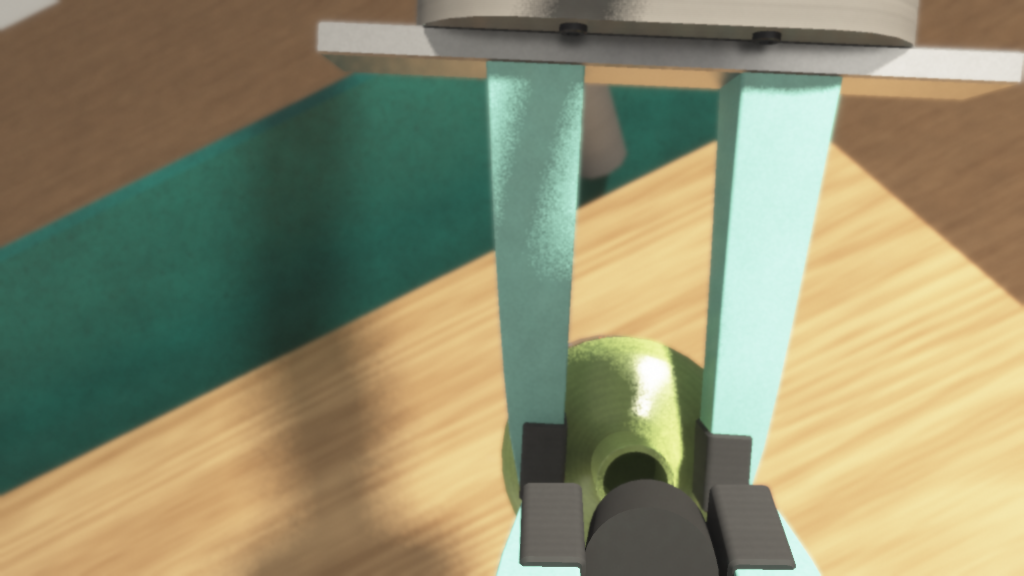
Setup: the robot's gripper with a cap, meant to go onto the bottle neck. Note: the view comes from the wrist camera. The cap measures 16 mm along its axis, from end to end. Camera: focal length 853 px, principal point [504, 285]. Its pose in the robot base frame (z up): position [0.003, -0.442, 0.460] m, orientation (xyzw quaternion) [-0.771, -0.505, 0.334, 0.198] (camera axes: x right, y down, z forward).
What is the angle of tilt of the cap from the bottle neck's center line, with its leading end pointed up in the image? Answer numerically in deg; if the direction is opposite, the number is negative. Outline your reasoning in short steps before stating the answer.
Leading end at [648, 538]
10 mm back along its center line: [649, 560]
If it were straight, that would be at [656, 556]
The difference has a component of 4.3 px down in the image
At about 7.26 px/mm, that's 4.3 / 7.26 = 0.6 mm
Its tail end leans asin(0.6 / 10) = 3° that way, so its leading end points up in the image
Final answer: +3
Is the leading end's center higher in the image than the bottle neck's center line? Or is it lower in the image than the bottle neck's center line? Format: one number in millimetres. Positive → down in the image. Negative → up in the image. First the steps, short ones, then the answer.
Leading end at [648, 538], bottle neck at [635, 484]
Gap along the axis ≈ 24.7 mm
Pushed straight on, it lands at [632, 503]
Its miss has a component of 19.5 px down in the image
Scale that way ≈ 5.61 px/mm
Offset = 19.5 / 5.61 = 3.5 mm
Final answer: +3.5
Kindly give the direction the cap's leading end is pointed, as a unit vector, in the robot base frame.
[-0.67, 0.11, -0.73]
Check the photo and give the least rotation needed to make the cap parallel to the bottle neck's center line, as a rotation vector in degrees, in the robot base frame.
[-5, -1, 4]
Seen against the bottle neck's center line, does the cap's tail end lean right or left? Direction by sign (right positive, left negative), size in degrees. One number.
-6
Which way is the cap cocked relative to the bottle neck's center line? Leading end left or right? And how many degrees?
6 deg right
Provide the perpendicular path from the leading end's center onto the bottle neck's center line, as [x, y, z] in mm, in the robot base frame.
[-2.2, 1.9, 2.0]
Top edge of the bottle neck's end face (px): [635, 444]
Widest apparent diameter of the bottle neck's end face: 80 px
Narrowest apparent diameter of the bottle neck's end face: 78 px
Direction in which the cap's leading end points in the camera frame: [0.15, -0.01, 0.99]
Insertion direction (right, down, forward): [0.06, 0.04, 1.00]
